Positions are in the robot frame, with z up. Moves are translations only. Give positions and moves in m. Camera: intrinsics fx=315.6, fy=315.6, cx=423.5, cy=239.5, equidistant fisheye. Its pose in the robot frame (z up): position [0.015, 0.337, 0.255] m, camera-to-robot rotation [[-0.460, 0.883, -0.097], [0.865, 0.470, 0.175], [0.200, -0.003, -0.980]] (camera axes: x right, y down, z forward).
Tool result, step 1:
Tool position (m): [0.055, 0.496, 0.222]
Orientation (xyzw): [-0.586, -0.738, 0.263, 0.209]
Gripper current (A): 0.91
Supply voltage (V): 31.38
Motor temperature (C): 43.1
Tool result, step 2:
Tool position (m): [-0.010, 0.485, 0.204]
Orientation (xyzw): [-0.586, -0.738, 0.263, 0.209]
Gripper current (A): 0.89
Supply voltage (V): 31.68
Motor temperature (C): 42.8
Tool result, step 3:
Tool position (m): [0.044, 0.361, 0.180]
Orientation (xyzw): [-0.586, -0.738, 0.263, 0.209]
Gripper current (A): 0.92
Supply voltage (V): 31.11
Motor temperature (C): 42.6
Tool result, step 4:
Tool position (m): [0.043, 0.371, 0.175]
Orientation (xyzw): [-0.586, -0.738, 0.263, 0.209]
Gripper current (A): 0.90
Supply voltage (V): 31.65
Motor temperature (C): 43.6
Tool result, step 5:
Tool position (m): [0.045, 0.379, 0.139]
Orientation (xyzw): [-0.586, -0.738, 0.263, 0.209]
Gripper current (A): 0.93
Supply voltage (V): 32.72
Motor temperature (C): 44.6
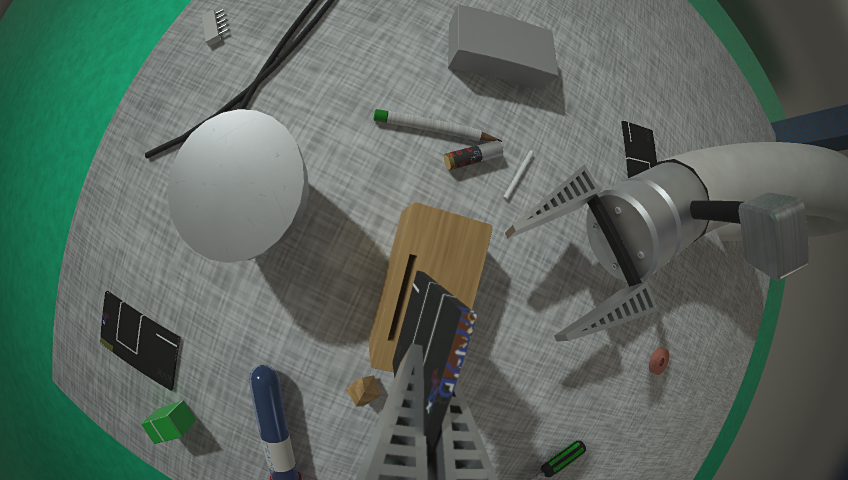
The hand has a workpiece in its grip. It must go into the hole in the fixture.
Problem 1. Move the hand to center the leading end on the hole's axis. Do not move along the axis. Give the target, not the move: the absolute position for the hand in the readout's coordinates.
[0.038, 0.374, 0.139]

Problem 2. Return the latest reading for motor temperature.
44.6 C

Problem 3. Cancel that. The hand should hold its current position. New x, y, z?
[0.045, 0.379, 0.139]
